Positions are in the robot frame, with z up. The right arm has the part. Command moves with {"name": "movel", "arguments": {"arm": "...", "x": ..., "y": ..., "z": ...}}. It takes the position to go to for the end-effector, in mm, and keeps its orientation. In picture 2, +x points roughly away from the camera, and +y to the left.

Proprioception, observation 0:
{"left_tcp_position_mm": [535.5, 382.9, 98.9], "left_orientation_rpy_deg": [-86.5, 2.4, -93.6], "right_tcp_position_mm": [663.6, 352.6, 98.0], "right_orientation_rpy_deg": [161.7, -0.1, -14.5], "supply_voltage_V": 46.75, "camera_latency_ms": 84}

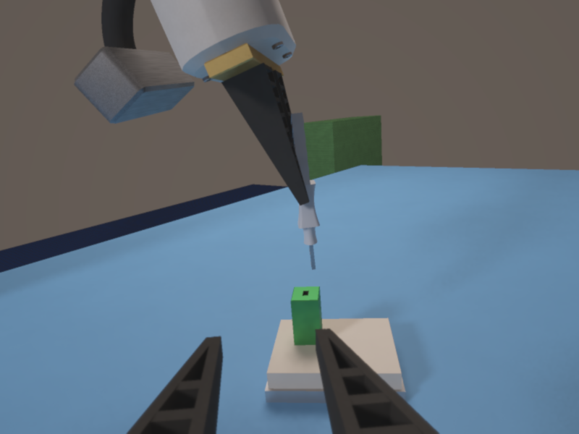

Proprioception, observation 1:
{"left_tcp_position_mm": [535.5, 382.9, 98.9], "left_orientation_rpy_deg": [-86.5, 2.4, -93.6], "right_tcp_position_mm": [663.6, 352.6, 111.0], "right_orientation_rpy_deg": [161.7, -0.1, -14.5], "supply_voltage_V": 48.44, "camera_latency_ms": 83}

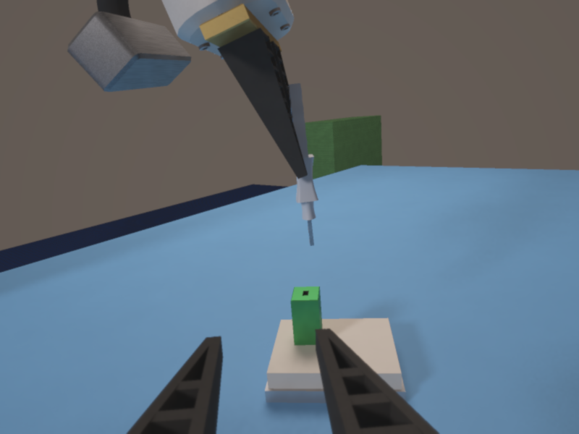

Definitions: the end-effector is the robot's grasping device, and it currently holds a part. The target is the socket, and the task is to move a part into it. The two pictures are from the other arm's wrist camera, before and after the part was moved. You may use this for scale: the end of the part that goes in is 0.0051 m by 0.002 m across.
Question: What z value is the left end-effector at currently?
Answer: 98.9
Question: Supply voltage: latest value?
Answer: 48.44 V
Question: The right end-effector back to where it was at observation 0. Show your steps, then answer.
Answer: Now at [663.6, 352.6, 111.0]
Move by [0.0, 0.0, -13.0]
x: 663.6 + 0.0 = 663.6
y: 352.6 + 0.0 = 352.6
z: 111.0 - 13.0 = 98.0
Answer: {"name": "movel", "arguments": {"arm": "right", "x": 663.6, "y": 352.6, "z": 98.0}}
